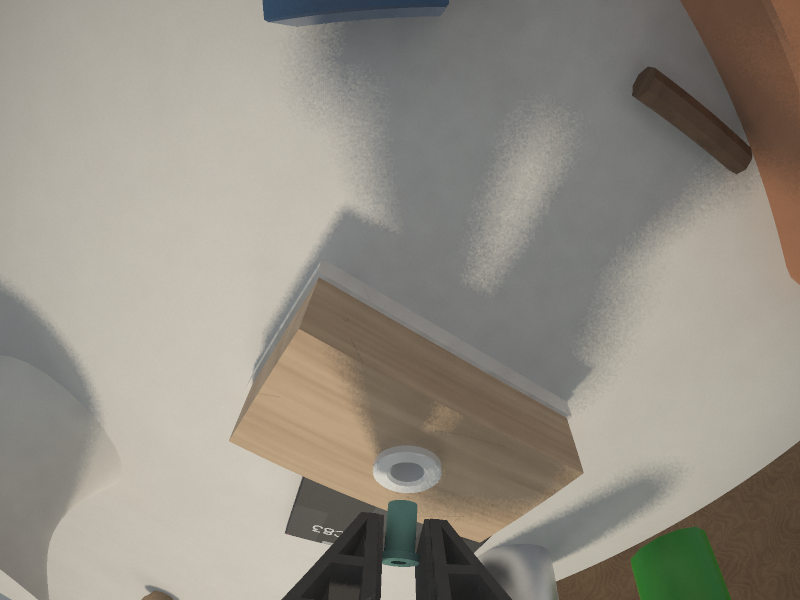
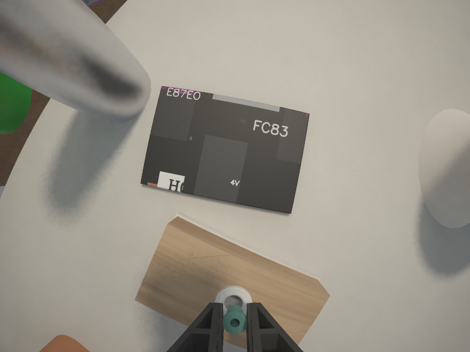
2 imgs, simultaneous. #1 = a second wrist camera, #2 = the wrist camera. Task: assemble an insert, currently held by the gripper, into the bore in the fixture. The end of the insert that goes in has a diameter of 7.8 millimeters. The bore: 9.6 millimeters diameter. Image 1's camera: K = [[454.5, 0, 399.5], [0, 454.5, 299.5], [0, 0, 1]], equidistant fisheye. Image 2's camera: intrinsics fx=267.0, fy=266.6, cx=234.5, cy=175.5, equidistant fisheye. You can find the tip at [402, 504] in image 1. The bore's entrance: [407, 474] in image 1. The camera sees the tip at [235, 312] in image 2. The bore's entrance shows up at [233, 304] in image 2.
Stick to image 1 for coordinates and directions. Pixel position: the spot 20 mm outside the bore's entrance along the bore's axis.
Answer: [404, 536]
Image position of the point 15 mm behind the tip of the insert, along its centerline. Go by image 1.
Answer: [398, 558]
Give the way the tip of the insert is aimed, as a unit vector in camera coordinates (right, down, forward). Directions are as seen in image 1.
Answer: [0.07, -0.70, 0.71]
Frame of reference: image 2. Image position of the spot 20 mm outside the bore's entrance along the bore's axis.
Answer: [233, 324]
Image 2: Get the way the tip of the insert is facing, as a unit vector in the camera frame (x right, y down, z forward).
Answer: [0.00, 0.23, 0.97]
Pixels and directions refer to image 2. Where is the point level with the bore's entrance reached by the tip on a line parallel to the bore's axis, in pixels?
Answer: [235, 303]
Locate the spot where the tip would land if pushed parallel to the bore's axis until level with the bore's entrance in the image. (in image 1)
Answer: [404, 475]
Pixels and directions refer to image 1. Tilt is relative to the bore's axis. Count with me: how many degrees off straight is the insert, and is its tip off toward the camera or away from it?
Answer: 13.7 degrees, toward the camera.
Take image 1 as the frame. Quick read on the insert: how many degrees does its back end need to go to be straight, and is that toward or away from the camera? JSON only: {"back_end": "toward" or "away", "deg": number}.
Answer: {"back_end": "toward", "deg": 13.7}
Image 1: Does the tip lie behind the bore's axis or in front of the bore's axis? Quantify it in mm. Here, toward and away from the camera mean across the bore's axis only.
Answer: 0 mm
